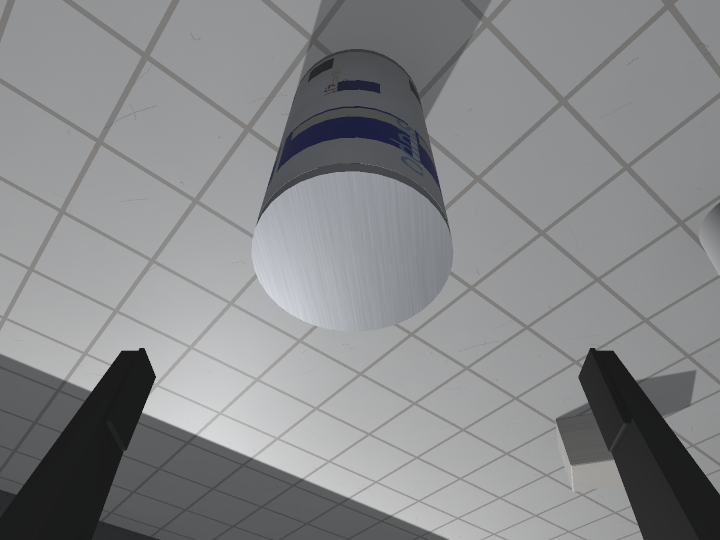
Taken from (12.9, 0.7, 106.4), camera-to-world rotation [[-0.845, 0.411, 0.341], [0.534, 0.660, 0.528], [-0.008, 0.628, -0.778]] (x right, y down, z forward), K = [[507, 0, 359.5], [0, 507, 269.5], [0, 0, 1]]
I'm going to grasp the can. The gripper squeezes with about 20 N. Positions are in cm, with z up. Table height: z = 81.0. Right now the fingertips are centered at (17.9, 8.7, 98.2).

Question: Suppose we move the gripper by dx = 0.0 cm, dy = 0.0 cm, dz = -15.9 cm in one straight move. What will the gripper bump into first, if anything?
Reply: The can
